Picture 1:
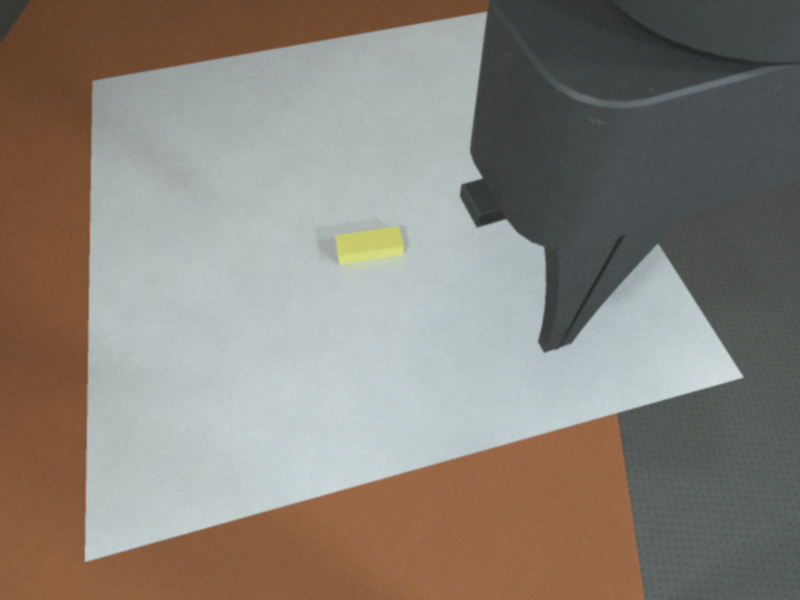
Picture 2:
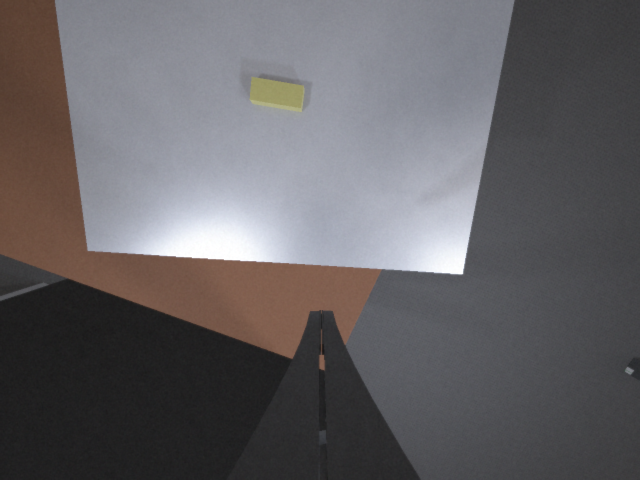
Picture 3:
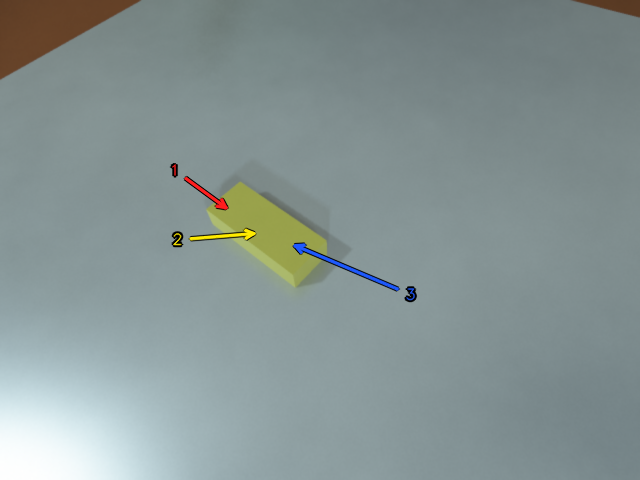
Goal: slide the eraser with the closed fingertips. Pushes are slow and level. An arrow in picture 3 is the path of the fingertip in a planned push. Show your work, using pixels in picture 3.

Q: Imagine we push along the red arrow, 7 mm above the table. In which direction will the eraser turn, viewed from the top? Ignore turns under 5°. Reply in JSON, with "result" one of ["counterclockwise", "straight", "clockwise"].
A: Center of mass: [266, 231]
Path: [185, 178] to [225, 207]
Looking along the push, its line passes 3 mm right of the center of mass.
That leaves almost no lever to turn it.
Answer: {"result": "straight"}
